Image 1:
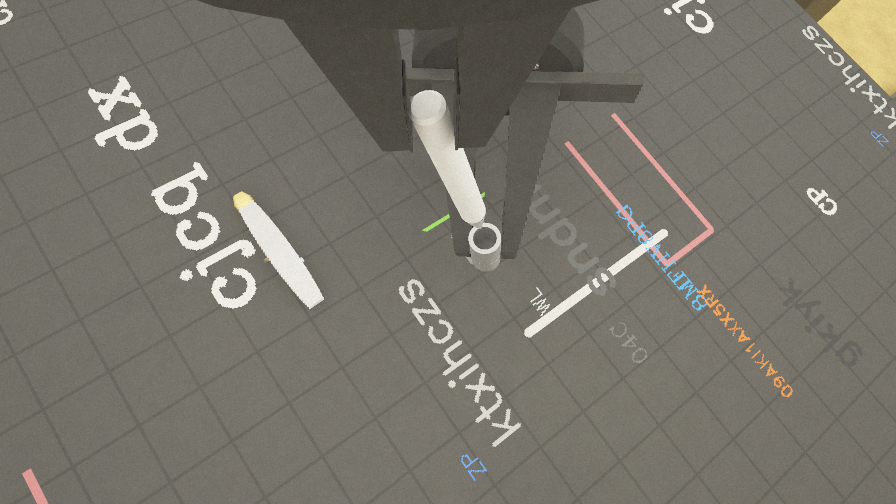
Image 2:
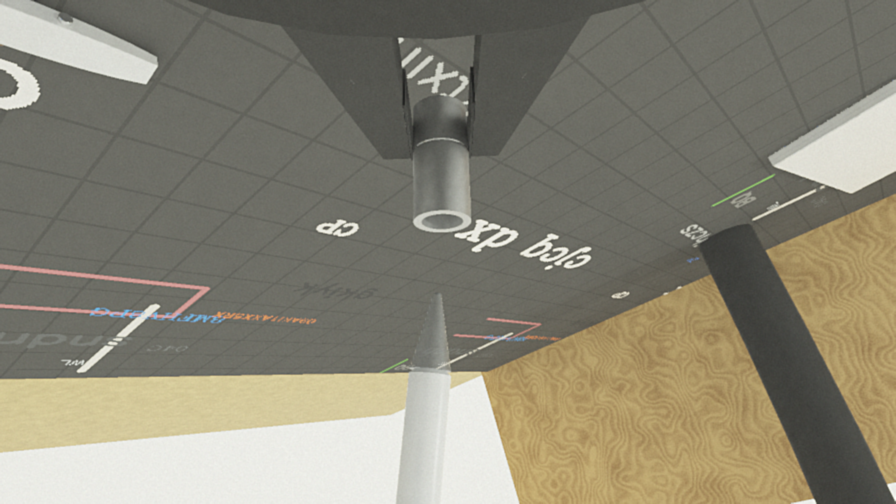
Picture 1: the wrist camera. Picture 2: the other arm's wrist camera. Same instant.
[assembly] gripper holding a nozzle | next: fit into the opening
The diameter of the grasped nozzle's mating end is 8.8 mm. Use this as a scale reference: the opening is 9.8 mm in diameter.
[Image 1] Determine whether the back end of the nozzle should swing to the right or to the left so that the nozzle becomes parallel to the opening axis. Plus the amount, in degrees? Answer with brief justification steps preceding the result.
Tip at (479, 226)
50 mm back along its center line: (456, 174)
If it were straight, that would be at (475, 172)
The difference has a component of 18.9 px to the left
At about 3.42 px/mm, that's 18.9 / 3.42 = 5.5 mm
Its back end leans asin(5.5 / 50) = 6° that way, so its tip points to the right
Answer: right, 6°
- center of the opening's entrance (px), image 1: (484, 238)
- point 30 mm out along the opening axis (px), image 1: (483, 213)
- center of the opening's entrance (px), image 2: (442, 221)
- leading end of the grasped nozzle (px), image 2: (437, 293)
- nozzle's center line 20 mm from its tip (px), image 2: (428, 385)
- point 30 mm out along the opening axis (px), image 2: (445, 351)
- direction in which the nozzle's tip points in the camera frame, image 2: [0.08, -0.95, 0.31]
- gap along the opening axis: 16.9 mm
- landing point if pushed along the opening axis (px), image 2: (435, 223)
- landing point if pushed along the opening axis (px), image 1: (480, 240)
